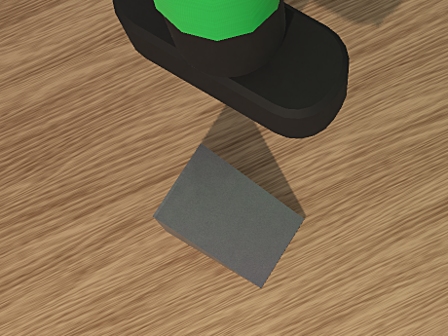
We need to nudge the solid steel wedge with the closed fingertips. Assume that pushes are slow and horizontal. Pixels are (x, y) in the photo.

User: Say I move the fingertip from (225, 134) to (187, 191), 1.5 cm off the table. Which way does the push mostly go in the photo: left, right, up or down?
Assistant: down

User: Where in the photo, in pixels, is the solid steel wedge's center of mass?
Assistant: (218, 212)

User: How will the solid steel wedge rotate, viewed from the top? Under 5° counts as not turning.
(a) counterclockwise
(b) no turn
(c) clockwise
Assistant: a
